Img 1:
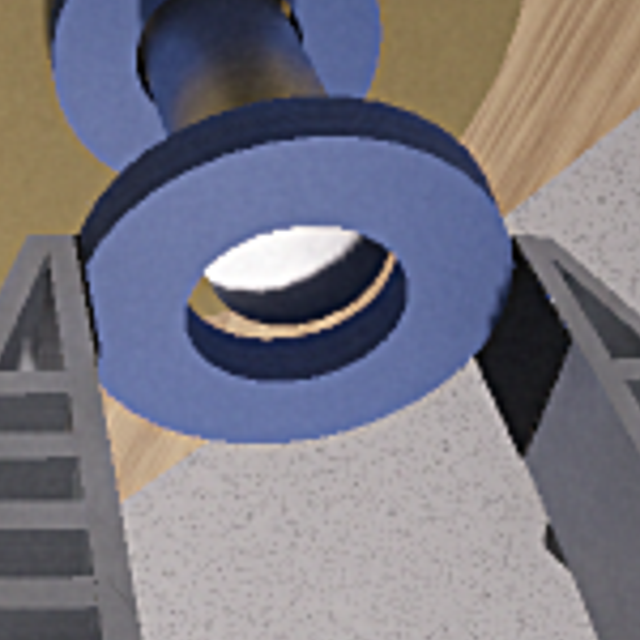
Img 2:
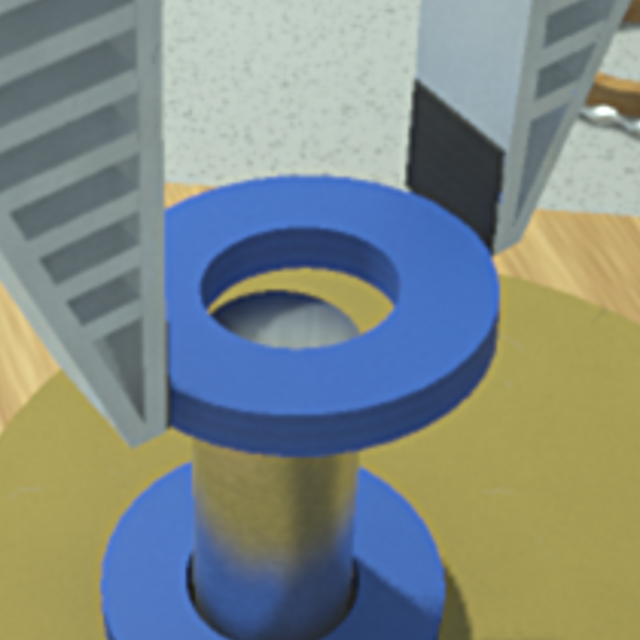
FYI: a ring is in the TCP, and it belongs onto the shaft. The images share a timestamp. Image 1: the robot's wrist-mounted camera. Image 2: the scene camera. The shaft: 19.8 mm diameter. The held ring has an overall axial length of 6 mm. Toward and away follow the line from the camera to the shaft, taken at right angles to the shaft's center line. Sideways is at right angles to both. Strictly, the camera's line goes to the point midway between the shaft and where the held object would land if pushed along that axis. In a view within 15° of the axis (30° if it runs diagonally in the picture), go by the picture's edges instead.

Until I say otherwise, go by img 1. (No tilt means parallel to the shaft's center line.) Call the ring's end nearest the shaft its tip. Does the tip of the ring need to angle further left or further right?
Further left
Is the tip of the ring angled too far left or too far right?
Too far right
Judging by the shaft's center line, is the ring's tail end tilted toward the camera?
No
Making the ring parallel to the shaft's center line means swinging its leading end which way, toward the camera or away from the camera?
Away
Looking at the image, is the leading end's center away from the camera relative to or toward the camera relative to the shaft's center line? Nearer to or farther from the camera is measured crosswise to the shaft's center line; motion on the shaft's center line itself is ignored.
Toward
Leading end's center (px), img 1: (288, 265)
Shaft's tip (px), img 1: (300, 252)
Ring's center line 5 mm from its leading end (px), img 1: (296, 302)
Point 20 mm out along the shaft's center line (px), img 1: (351, 385)
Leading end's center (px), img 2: (301, 327)
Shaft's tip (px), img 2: (278, 352)
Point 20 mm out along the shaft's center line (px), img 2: (281, 223)
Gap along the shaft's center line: 3.4 mm
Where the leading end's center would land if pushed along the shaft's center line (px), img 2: (300, 348)
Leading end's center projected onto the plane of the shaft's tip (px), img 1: (280, 244)
